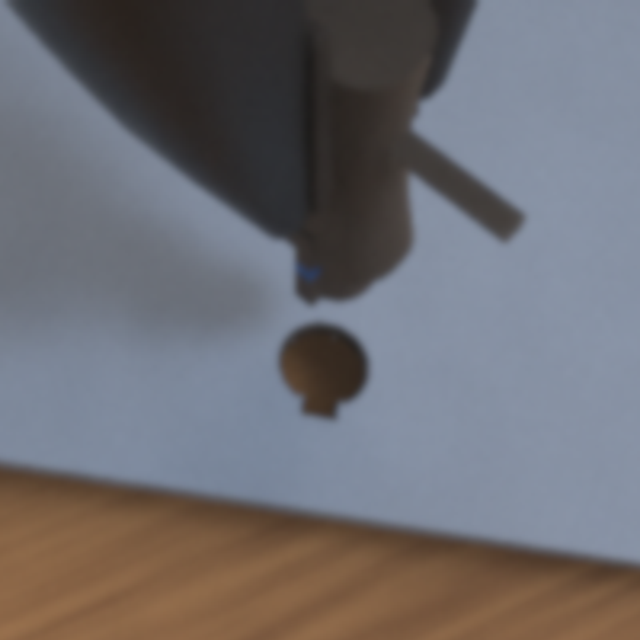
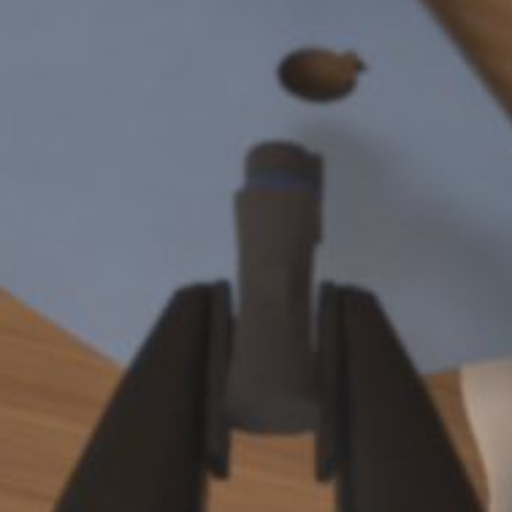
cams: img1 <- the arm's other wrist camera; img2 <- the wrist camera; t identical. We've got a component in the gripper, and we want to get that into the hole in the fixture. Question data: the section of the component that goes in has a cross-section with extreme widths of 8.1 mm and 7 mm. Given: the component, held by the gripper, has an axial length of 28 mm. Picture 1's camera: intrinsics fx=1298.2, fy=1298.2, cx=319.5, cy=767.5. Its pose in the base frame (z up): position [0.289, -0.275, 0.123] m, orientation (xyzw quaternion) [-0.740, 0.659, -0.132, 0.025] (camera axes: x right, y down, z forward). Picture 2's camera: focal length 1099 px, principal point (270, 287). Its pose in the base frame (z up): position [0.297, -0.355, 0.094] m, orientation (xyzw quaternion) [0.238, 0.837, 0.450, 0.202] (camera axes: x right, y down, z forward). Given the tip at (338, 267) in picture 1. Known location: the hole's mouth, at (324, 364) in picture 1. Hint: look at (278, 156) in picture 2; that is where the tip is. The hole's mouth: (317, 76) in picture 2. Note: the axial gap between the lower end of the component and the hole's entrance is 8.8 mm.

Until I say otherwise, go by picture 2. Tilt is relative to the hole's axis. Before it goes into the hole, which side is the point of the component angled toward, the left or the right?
It's angled toward the left.
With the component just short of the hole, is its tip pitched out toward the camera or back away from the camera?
Out toward the camera
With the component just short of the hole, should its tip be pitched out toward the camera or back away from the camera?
Back away from the camera
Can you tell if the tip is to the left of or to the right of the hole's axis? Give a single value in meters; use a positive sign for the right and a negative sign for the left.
-0.003
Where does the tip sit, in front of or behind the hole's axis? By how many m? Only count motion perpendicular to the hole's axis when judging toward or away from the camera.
behind, 0.003 m
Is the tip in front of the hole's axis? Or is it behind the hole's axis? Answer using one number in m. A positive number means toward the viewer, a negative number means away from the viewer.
-0.003
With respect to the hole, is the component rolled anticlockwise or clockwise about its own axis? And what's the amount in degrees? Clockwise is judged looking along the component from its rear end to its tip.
clockwise, 36°
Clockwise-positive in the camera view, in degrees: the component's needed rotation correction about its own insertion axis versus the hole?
-36°
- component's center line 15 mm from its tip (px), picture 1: (341, 148)
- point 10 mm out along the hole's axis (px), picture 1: (343, 304)
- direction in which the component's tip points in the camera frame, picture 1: [0.00, 0.22, 0.97]
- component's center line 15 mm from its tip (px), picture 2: (275, 289)
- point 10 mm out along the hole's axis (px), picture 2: (306, 150)
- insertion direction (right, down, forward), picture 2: [0.12, -0.85, 0.51]
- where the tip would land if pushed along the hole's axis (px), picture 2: (288, 92)
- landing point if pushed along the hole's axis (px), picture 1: (322, 322)
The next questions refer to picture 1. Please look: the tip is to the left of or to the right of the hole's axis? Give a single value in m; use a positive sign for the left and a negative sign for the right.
0.001
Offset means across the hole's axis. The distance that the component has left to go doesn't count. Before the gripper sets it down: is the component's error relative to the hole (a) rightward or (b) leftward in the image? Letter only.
b
